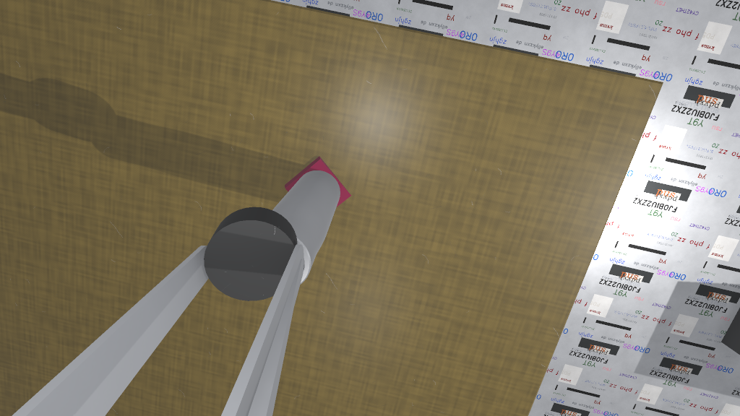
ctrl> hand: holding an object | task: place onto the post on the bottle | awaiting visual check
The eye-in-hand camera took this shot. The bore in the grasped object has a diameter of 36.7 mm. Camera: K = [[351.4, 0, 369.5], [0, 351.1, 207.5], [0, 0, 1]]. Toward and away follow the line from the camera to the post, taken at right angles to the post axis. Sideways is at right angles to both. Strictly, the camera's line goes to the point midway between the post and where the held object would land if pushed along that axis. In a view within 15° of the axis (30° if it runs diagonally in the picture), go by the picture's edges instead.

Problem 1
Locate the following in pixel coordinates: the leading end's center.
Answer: (256, 244)
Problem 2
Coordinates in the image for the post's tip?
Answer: (277, 262)
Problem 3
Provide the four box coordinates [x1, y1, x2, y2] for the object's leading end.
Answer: [213, 207, 297, 280]
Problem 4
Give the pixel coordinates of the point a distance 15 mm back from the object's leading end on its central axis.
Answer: (252, 258)
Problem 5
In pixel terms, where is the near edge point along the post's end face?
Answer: (293, 238)
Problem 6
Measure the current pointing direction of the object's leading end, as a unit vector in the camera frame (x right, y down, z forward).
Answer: [-0.19, -0.31, 0.93]
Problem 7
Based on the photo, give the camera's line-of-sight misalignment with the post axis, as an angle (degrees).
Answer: 32°
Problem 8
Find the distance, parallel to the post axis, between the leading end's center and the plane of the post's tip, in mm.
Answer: 6 mm
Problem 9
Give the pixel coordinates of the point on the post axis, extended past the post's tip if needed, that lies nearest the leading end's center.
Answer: (273, 267)
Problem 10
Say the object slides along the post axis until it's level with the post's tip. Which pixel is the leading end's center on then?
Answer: (260, 239)
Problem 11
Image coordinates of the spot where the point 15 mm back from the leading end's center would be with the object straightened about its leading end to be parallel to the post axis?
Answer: (245, 258)
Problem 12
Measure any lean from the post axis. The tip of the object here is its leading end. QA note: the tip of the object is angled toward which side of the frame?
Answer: Left
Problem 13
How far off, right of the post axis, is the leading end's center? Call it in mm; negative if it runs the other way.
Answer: -13
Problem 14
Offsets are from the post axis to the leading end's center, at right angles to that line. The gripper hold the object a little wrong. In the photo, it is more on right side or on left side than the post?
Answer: Left side
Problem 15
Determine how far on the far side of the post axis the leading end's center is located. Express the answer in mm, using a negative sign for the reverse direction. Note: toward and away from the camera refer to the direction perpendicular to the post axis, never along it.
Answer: -6
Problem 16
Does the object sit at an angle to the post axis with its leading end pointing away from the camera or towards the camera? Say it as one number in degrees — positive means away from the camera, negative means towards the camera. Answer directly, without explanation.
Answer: 8
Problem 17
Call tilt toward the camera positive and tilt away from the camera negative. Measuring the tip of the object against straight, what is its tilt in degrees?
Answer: -8°
